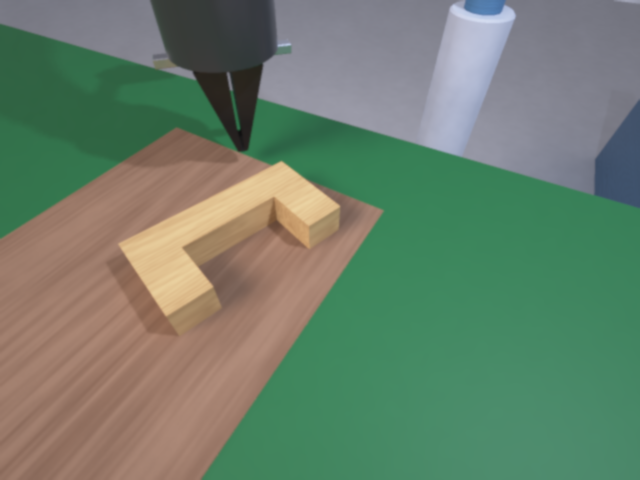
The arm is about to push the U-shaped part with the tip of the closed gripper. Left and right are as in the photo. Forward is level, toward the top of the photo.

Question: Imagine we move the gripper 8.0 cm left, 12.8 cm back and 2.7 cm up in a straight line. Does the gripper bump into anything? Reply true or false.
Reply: false
